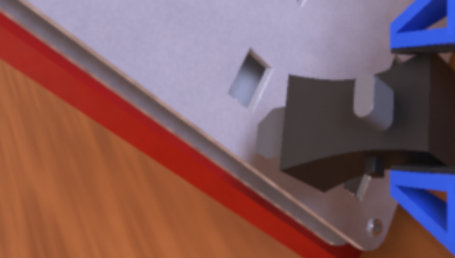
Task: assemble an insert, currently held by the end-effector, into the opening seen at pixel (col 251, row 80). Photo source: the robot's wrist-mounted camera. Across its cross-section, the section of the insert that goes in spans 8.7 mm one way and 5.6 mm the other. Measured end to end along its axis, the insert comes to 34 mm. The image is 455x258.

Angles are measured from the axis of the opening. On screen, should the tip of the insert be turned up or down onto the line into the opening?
up
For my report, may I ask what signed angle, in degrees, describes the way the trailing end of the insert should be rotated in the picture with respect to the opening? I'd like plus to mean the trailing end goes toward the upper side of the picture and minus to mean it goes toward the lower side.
-9°
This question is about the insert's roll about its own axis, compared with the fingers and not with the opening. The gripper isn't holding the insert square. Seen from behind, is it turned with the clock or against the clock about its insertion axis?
It's turned with the clock.
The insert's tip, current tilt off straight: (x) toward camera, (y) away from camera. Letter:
x
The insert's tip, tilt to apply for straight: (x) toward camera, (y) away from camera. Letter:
y
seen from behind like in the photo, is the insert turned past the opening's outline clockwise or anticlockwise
anticlockwise
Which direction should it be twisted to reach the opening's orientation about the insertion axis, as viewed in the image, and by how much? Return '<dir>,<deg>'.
clockwise,11
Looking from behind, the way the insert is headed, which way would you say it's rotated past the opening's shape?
Counterclockwise.
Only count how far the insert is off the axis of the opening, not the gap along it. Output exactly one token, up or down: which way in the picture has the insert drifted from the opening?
down
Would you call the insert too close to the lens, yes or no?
Yes
